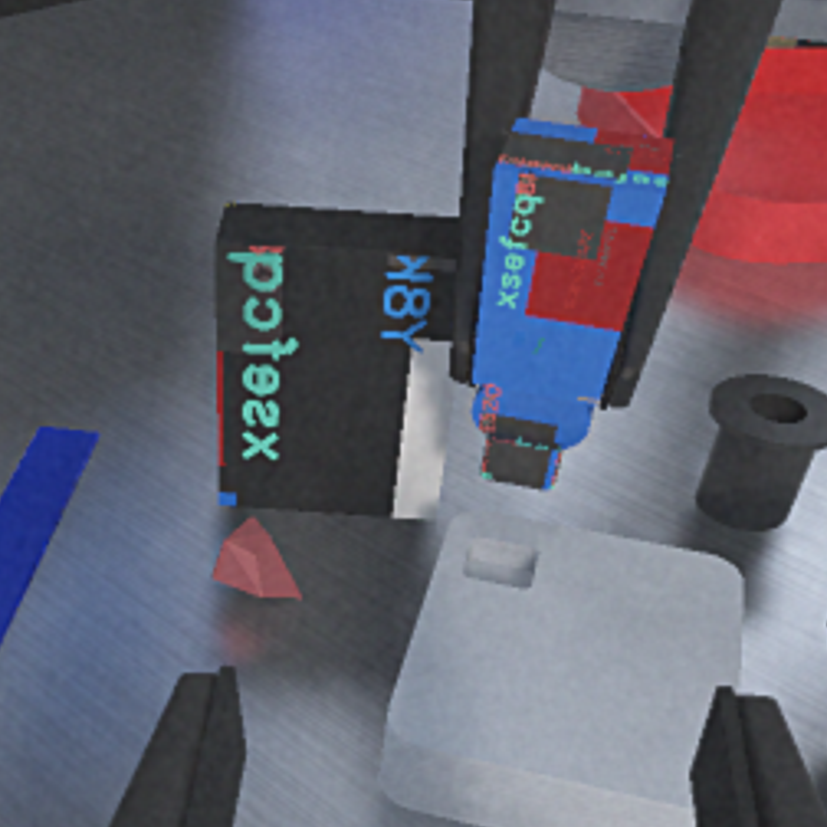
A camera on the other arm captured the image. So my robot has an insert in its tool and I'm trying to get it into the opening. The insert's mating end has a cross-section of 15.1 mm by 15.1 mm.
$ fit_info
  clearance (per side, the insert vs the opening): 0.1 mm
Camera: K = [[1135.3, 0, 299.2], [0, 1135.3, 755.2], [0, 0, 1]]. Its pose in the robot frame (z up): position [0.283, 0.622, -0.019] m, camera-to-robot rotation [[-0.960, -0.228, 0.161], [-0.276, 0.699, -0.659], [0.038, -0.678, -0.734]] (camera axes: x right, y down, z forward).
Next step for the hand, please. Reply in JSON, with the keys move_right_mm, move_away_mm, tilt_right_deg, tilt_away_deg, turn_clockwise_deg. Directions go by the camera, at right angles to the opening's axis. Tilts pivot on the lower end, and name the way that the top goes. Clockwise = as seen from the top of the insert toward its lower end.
{"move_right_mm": 0.0, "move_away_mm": -0.1, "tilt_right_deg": 0, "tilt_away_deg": 0, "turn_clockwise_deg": 0}
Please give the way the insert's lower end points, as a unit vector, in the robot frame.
[0.00, 0.00, -1.00]
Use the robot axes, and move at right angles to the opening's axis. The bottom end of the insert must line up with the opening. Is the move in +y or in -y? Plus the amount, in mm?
0.1 mm +y
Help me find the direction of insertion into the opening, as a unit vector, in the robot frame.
[0.00, 0.00, -1.00]
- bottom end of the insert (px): x=520, y=466
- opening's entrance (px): x=500, y=562
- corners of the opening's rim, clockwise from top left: x=472, y=535, x=540, y=549, x=530, y=590, x=460, y=576
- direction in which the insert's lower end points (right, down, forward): [-0.04, 0.68, 0.73]
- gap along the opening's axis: 24.6 mm
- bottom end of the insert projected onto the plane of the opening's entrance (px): x=500, y=562
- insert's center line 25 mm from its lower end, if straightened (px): x=544, y=352
